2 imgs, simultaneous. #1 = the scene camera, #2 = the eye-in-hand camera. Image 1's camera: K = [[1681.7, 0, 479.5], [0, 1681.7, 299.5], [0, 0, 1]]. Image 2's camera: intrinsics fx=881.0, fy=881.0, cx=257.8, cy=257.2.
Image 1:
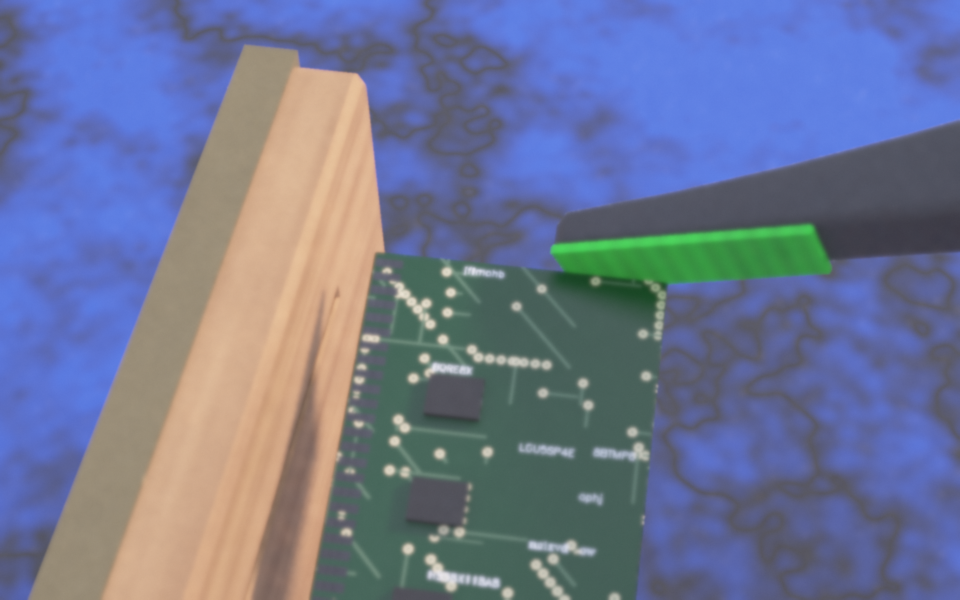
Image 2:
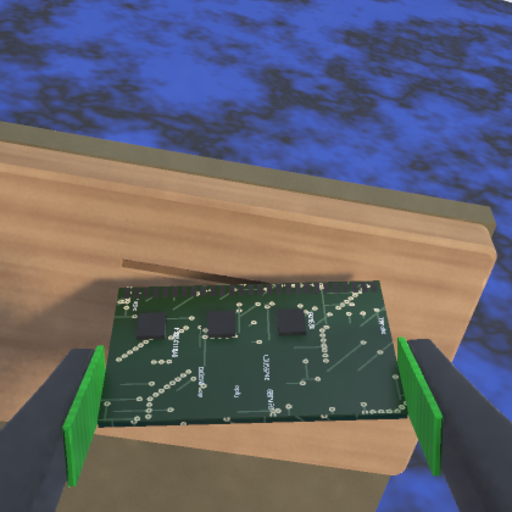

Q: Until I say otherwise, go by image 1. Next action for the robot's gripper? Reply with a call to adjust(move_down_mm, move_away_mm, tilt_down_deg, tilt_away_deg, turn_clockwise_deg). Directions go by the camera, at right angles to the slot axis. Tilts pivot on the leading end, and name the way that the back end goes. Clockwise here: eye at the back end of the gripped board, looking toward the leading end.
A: adjust(2.4, 4.3, 1, -2, 12)

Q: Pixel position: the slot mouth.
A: (288, 461)

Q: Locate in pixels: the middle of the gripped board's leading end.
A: (338, 449)

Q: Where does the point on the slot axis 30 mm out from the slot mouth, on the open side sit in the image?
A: (520, 493)

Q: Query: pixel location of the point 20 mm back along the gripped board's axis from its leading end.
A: (497, 468)

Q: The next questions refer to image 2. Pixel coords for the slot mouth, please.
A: (246, 284)

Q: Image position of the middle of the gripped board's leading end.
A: (249, 286)

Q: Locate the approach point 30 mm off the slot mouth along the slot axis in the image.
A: (244, 376)

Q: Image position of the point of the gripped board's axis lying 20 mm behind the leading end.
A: (251, 350)

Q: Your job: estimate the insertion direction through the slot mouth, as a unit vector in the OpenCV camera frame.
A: [0.00, -0.58, 0.82]

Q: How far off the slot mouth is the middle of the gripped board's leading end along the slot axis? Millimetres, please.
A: 7.1 mm

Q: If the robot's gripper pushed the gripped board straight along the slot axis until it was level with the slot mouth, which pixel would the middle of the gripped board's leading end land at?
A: (249, 266)

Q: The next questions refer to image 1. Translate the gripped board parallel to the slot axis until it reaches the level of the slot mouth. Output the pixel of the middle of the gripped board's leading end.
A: (282, 441)

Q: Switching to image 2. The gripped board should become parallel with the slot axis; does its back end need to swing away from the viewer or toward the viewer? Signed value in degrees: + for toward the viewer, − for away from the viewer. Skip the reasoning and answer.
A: 1
